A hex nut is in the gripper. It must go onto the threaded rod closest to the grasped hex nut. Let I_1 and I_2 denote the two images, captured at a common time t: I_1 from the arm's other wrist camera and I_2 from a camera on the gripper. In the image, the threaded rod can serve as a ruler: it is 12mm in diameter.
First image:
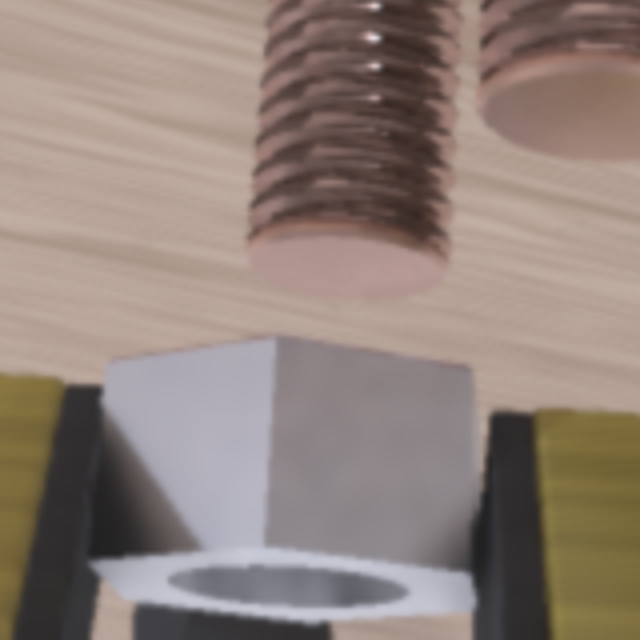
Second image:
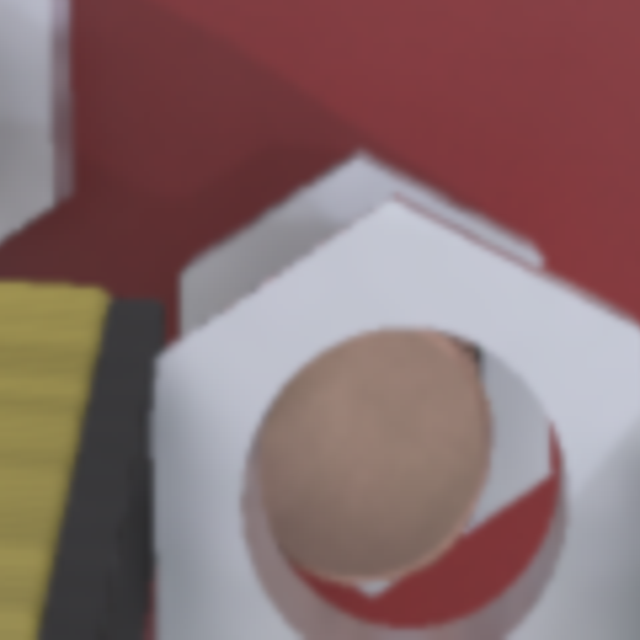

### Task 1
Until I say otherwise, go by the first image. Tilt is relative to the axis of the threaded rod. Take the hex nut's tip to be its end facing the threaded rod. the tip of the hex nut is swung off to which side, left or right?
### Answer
left
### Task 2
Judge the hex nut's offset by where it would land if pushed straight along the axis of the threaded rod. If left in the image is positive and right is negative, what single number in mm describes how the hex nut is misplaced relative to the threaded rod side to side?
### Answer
+2.1 mm
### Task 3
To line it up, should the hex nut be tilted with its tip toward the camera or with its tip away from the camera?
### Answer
Tilt it 2° with its tip away from the camera.
